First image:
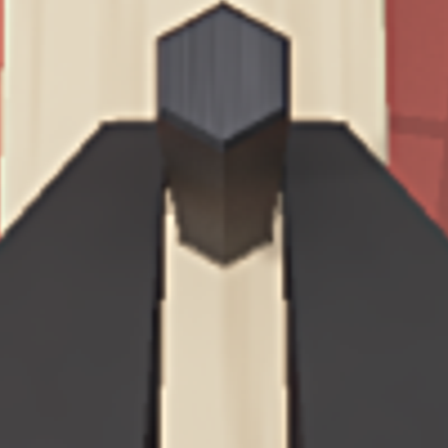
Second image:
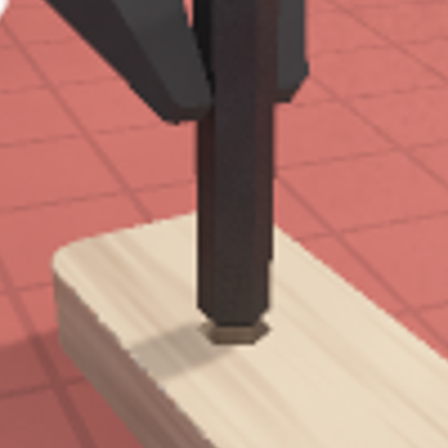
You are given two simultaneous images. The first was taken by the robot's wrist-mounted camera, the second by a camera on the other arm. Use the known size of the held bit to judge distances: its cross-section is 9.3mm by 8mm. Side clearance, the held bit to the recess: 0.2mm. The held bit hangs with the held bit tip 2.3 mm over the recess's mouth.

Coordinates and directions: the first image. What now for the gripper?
It's lined up and straight, so push it straight in.
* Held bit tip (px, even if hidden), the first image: [224, 212]
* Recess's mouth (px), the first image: [224, 216]
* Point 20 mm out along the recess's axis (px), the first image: [224, 175]
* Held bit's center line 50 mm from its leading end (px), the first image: [223, 77]
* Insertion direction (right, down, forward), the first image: [0.00, 0.20, 0.98]
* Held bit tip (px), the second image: [234, 312]
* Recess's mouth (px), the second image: [234, 328]
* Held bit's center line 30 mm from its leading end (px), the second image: [235, 80]
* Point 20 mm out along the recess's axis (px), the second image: [235, 183]
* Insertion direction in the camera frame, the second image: [-0.03, 0.79, 0.62]
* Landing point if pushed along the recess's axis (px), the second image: [234, 328]
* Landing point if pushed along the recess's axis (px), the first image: [224, 216]
